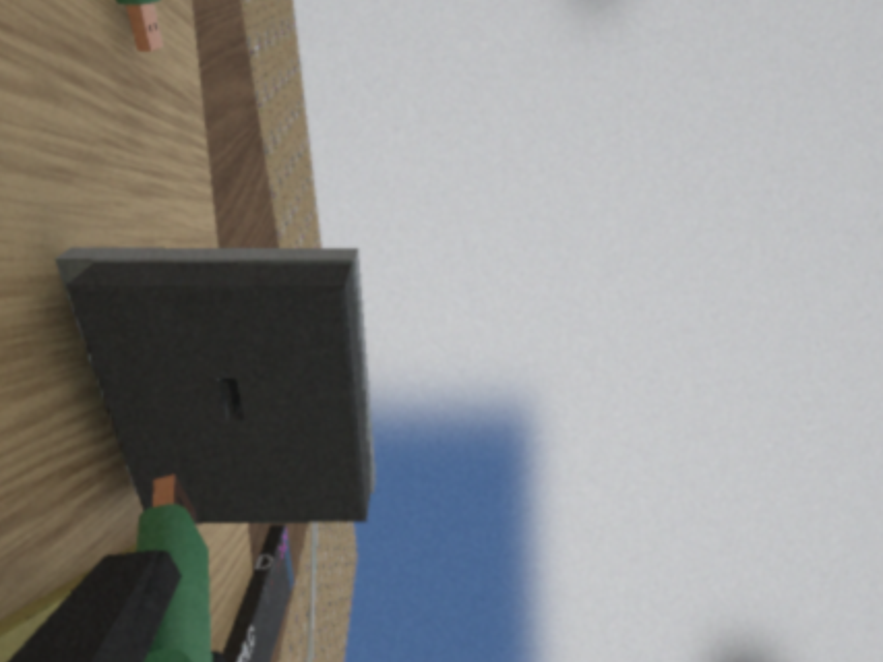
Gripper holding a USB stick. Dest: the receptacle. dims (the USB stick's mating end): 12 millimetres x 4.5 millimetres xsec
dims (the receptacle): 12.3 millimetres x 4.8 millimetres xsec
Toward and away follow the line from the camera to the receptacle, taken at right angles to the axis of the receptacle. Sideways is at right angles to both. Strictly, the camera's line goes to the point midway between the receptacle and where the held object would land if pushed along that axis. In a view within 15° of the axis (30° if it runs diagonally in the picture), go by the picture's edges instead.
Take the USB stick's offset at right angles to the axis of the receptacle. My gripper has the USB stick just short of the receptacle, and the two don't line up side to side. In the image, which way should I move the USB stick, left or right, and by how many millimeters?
Right, 1 mm
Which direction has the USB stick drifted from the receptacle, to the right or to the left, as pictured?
It has drifted to the left.
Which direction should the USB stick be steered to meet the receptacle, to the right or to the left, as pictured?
It should be steered to the right.
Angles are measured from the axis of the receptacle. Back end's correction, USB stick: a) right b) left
b
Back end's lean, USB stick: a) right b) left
a
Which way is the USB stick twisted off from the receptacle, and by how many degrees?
Counterclockwise, 8°
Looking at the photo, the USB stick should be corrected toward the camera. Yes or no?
Yes
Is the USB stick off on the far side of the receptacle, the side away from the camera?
Yes
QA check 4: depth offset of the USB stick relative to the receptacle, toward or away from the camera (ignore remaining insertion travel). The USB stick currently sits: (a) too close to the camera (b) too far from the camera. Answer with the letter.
b
